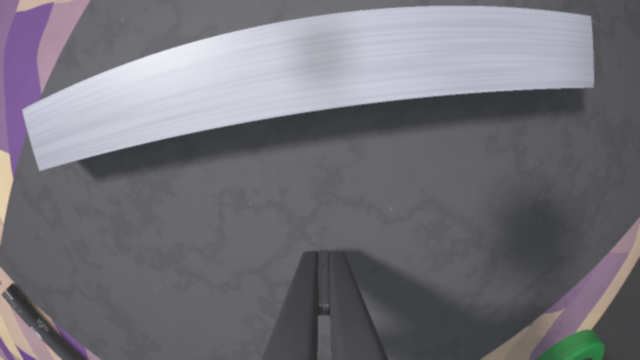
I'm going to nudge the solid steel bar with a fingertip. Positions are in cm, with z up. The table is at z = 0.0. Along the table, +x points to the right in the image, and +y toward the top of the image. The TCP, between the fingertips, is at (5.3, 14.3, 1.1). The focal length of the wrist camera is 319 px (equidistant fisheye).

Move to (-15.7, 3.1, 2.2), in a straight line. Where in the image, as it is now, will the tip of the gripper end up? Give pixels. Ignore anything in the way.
(59, 355)

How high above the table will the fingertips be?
2.2 cm

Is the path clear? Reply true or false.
true

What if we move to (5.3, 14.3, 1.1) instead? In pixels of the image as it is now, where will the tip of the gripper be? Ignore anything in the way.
(323, 254)

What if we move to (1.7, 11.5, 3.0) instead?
(242, 326)
